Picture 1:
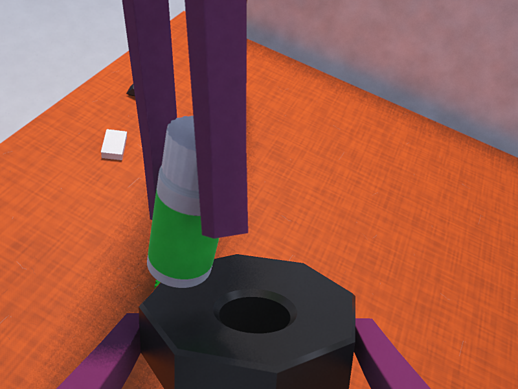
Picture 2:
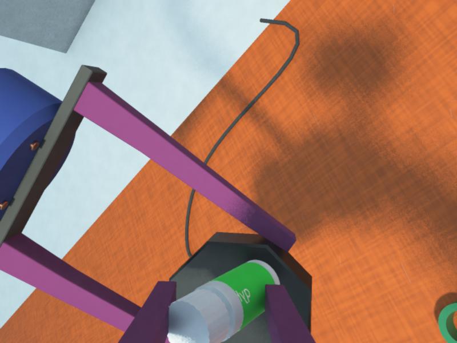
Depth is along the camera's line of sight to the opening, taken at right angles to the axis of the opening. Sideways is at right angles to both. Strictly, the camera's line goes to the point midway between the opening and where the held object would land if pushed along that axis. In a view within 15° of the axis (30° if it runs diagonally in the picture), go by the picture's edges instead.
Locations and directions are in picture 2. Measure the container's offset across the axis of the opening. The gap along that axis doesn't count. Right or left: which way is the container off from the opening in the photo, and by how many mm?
Right, 10.9 mm

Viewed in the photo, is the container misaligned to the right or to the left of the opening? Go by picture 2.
Right

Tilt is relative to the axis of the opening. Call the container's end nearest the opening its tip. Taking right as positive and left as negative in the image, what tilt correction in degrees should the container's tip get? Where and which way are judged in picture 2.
-20°

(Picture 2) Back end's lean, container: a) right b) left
b

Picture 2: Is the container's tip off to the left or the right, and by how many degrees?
The right, 20°

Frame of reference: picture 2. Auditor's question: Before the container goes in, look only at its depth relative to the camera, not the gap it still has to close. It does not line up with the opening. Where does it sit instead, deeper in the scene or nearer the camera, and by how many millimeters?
Nearer the camera, 24.3 mm
